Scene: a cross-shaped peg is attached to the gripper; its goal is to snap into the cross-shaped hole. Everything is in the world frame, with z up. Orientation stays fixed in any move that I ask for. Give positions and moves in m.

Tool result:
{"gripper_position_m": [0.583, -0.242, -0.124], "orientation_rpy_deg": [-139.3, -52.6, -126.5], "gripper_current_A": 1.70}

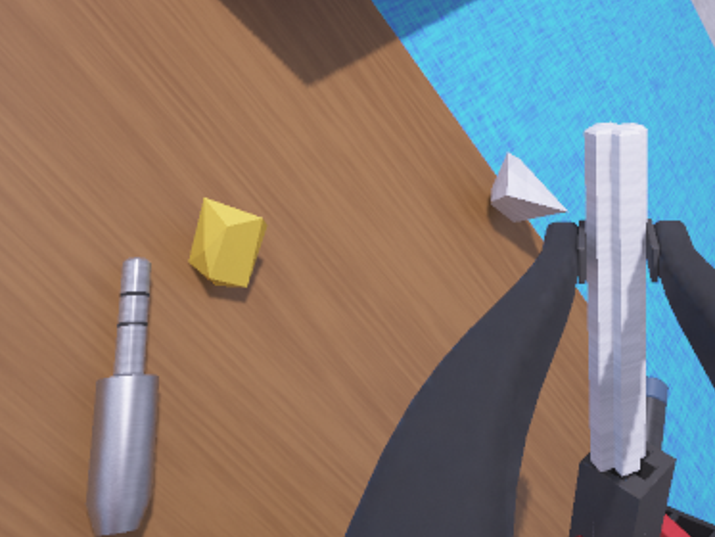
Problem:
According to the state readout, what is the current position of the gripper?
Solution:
[0.583, -0.242, -0.124]
